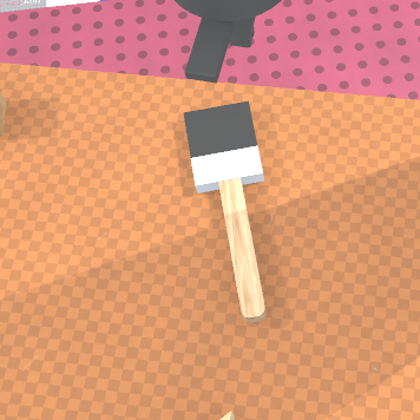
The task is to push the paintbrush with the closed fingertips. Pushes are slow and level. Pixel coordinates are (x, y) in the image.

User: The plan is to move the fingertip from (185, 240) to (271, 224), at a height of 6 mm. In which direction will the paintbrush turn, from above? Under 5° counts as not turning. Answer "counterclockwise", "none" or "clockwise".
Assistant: counterclockwise
